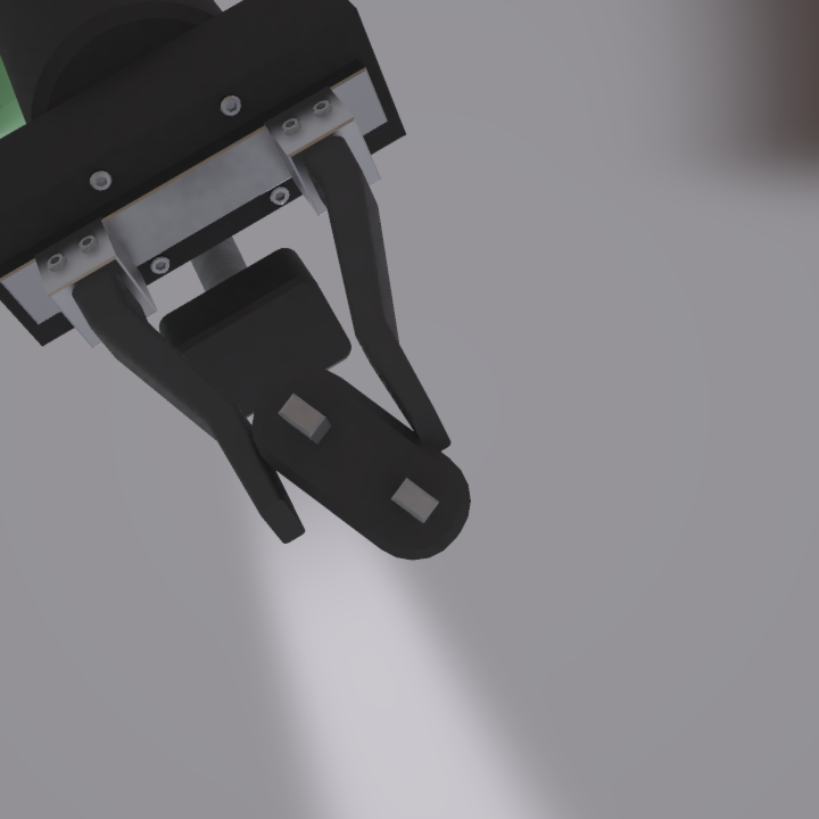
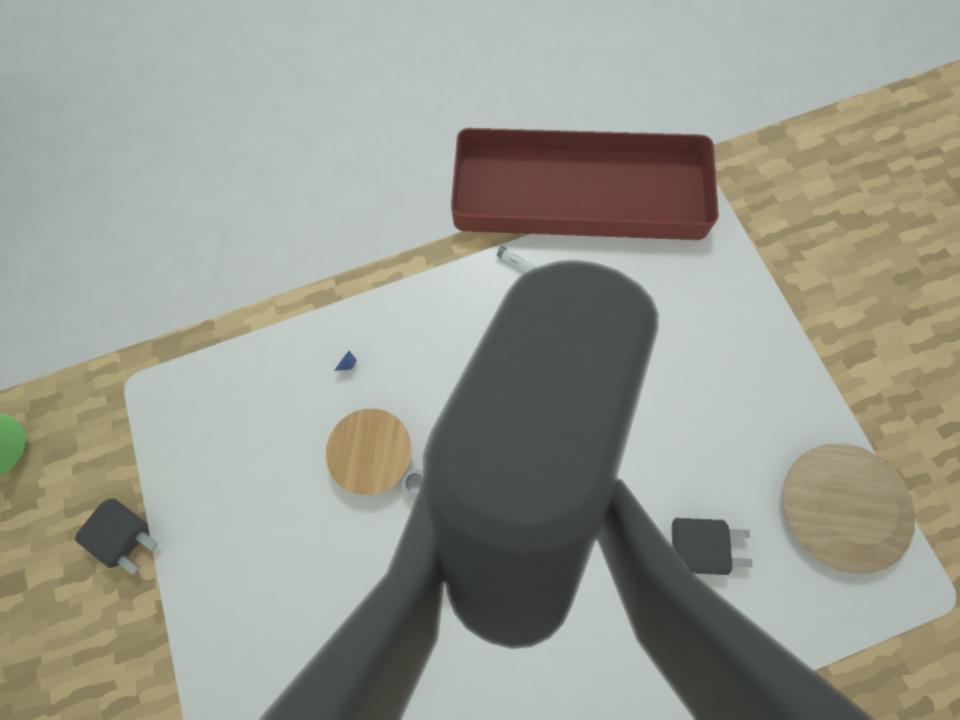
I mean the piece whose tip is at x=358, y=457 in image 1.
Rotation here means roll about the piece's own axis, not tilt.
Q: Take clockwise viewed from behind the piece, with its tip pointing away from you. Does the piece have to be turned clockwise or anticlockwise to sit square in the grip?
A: anticlockwise
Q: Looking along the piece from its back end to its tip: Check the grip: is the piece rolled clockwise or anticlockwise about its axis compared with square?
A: clockwise
